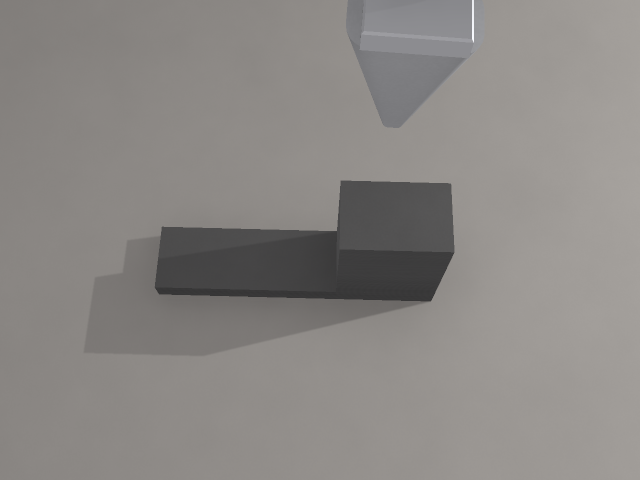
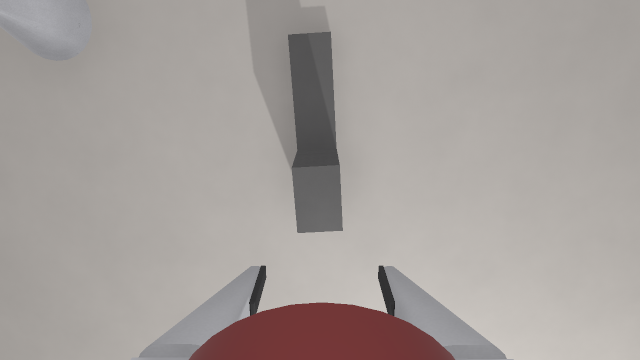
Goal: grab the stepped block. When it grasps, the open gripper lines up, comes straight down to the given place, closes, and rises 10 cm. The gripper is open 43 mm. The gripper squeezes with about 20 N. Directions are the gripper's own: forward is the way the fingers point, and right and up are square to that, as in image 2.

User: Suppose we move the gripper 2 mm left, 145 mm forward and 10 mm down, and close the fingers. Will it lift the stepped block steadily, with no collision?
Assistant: Yes

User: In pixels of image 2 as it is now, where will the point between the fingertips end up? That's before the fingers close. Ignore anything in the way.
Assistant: (319, 182)

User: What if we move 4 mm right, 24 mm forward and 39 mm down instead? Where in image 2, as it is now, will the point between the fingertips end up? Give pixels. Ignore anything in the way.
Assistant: (330, 315)

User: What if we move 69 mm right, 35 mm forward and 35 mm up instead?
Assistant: (475, 160)
